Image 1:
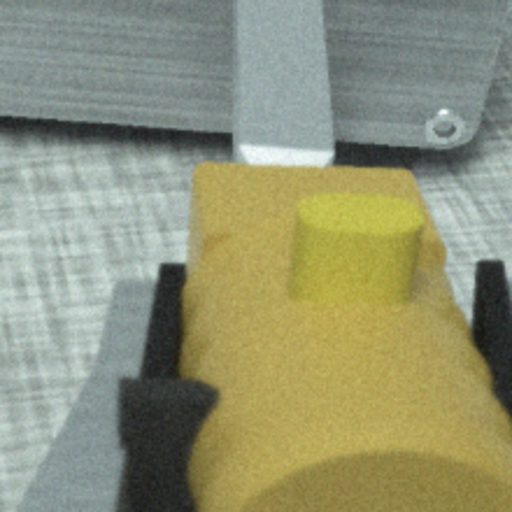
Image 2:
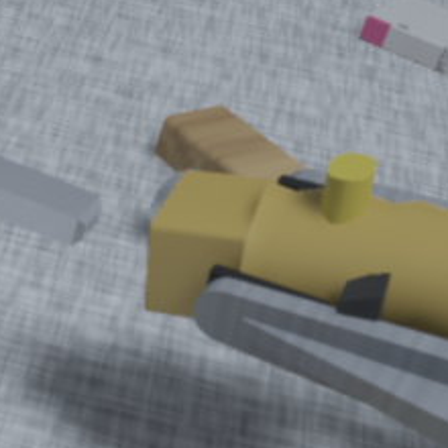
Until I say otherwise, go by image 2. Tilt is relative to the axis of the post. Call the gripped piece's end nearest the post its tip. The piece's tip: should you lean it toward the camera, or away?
toward
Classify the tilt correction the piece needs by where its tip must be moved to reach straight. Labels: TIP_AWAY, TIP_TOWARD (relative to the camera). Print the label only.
TIP_TOWARD
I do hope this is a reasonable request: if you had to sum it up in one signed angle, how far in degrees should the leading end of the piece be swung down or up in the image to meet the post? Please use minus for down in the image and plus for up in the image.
+13°
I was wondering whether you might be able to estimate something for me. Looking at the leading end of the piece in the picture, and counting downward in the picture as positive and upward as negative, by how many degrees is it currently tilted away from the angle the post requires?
+13°
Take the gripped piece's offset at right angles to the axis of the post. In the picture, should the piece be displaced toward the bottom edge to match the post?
Yes
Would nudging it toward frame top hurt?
Yes
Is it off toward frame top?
Yes
